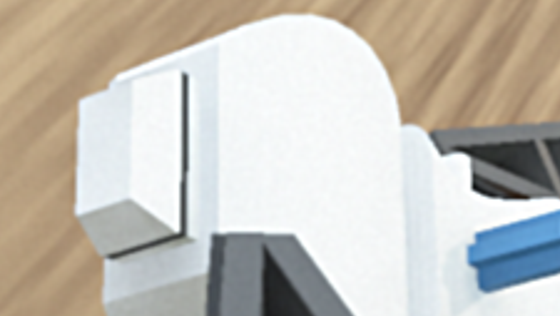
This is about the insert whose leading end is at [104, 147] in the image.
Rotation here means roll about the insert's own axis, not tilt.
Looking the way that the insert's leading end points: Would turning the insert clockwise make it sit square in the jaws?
Yes
